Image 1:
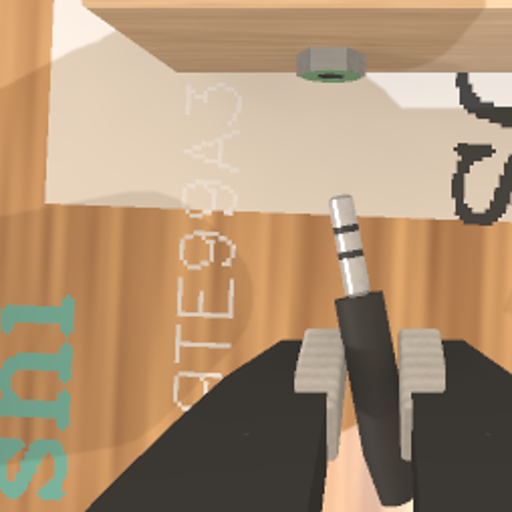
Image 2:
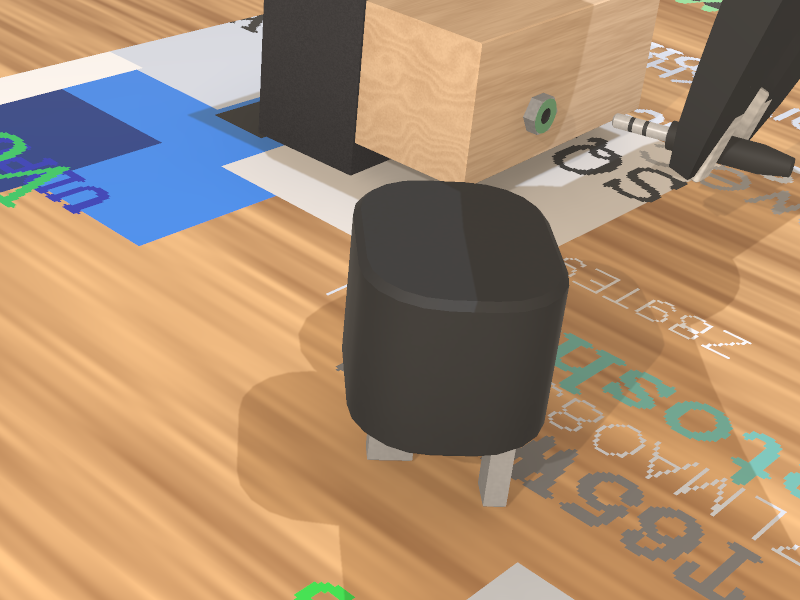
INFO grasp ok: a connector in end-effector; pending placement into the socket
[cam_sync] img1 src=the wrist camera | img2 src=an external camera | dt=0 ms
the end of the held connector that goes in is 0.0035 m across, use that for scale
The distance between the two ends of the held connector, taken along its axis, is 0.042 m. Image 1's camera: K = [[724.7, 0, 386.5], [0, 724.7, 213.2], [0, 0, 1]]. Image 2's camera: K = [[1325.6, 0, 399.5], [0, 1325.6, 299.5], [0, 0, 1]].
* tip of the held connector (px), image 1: (339, 196)
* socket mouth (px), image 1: (330, 76)
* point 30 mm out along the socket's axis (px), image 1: (330, 283)
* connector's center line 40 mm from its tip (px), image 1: (393, 483)
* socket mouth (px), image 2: (545, 116)
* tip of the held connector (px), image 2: (613, 119)
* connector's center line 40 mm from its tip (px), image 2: (781, 164)
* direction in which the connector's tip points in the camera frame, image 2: [-0.87, -0.30, 0.39]
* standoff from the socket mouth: 17.5 mm
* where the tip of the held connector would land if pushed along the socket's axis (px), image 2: (552, 96)
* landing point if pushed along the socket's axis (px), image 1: (339, 69)

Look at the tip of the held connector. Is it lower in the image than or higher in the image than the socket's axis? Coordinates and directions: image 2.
higher

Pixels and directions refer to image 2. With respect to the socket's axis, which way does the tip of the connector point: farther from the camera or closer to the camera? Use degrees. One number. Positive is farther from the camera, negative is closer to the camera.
-9
